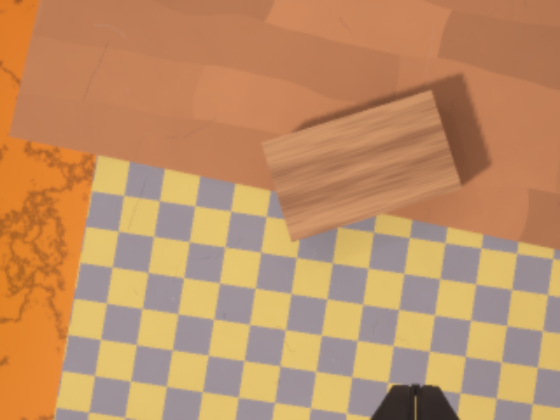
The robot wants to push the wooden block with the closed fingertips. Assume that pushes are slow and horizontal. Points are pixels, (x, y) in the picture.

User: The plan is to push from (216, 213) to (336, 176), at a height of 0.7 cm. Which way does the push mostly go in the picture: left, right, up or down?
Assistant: right

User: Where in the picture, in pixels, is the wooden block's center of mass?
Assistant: (364, 167)

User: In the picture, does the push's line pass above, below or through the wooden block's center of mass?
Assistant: Through it

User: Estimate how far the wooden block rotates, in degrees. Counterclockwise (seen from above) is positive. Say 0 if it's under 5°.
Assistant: 0
